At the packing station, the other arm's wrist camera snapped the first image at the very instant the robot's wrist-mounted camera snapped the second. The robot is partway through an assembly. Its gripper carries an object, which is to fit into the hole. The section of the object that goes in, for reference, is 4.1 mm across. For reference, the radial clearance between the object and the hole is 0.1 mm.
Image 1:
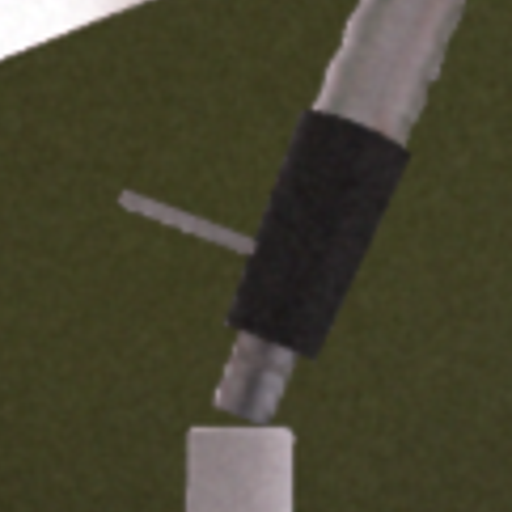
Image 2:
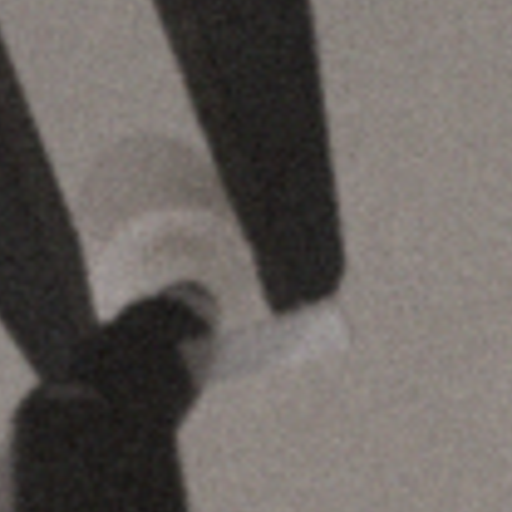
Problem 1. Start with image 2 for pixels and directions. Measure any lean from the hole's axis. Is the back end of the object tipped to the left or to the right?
left
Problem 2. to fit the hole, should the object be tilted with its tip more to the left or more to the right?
left
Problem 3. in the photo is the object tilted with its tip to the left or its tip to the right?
right
